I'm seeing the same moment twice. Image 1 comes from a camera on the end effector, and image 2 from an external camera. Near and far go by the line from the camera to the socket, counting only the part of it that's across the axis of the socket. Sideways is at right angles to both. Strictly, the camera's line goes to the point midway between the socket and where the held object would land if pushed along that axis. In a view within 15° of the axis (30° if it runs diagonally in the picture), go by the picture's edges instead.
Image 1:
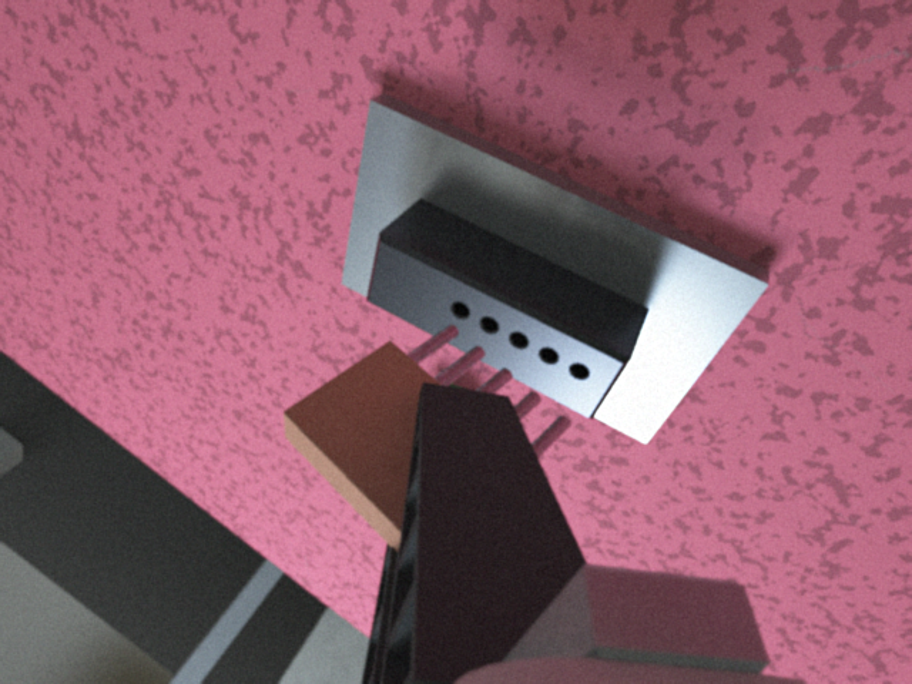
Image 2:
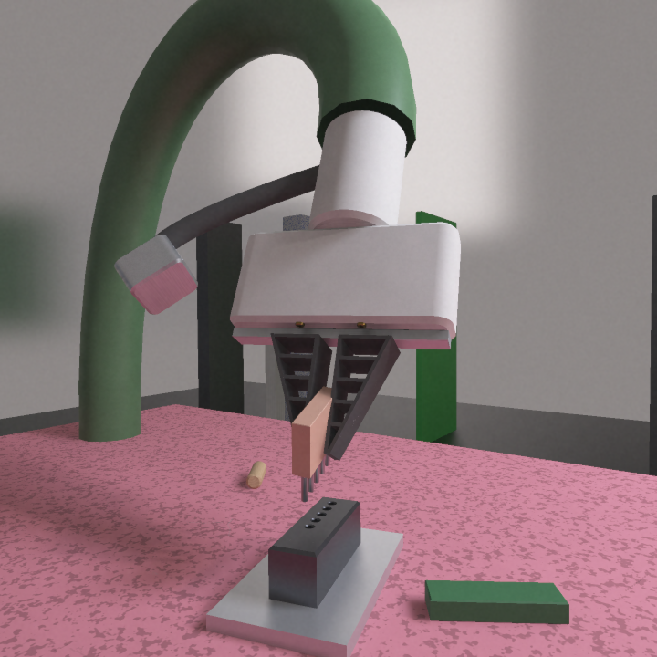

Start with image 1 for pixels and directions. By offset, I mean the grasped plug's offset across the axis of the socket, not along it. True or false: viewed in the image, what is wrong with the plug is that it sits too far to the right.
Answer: True
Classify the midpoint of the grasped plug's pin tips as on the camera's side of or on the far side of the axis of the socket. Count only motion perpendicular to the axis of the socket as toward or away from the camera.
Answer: Camera's side
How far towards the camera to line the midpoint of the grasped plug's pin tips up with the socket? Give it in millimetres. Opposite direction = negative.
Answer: -3.5
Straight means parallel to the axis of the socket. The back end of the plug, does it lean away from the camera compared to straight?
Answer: Yes
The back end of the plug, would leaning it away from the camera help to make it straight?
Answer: No
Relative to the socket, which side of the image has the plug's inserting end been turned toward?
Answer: Right
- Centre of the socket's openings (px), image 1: (518, 340)
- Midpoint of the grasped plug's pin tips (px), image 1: (507, 373)
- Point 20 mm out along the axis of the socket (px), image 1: (487, 391)
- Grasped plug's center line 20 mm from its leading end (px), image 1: (444, 425)
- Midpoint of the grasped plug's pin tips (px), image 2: (316, 481)
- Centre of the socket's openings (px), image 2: (321, 514)
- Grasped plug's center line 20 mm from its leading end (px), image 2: (316, 446)
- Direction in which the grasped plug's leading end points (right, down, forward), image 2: [-0.01, 0.94, 0.33]
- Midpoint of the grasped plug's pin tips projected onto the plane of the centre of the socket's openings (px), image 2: (316, 511)
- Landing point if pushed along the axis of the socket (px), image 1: (530, 334)
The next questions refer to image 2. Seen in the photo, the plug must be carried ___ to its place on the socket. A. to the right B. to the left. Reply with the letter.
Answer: A
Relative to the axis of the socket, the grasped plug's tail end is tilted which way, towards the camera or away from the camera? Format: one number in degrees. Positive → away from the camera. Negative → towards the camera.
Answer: -17
